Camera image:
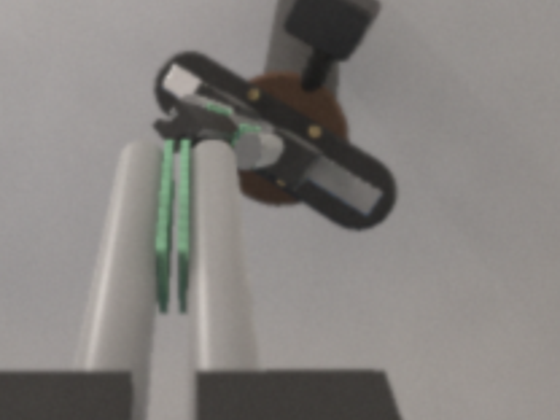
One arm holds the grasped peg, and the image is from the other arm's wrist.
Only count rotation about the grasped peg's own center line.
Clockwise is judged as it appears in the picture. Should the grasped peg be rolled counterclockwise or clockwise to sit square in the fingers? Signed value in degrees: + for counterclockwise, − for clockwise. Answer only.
17
